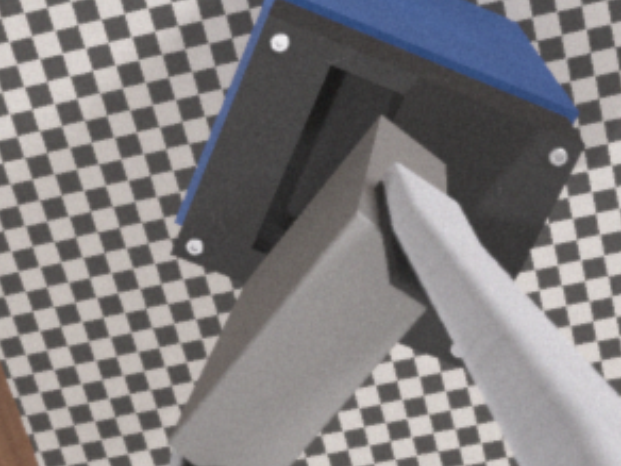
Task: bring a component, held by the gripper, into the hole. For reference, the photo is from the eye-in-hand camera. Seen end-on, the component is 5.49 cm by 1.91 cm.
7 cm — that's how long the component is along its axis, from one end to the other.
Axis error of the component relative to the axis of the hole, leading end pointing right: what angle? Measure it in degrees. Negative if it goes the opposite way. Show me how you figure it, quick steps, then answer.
Leading end at x=342, y=225
50 mm back along its center line: x=317, y=316
If it were straight, that would be at x=337, y=339
The difference has a component of 21.9 px left
At about 5.29 px/mm, that's 21.9 / 5.29 = 4.1 mm
Its tail end leans asin(4.1 / 50) = 5° that way, so its leading end points right
=> 5

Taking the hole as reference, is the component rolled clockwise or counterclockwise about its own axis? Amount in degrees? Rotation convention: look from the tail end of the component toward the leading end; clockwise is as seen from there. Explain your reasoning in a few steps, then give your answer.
Across its leading end, its midline runs from x=312, y=202 to x=372, y=248
Matched to the hole, that would run from x=307, y=210 to x=377, y=241
So it's rolled about 14° clockwise
=> Clockwise, 14°

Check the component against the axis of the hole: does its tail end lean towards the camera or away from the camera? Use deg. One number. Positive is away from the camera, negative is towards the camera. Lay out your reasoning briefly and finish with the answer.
Leading end at x=342, y=225
50 mm back along its center line: x=317, y=316
If it were straight, that would be at x=337, y=339
The difference has a component of 20.5 px towards the camera
At about 4.72 px/mm, that's 20.5 / 4.72 = 4.3 mm
Its tail end leans asin(4.3 / 50) = 5° that way, so its leading end points away from the camera
=> -5
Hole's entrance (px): x=326, y=173
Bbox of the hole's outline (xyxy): [251, 64, 405, 276]
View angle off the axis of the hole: 22°
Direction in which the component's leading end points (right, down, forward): [0.11, -0.17, 0.98]
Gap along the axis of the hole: 27.2 mm
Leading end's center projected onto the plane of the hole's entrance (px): x=344, y=181
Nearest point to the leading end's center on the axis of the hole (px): x=322, y=216
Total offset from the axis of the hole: 5.4 mm
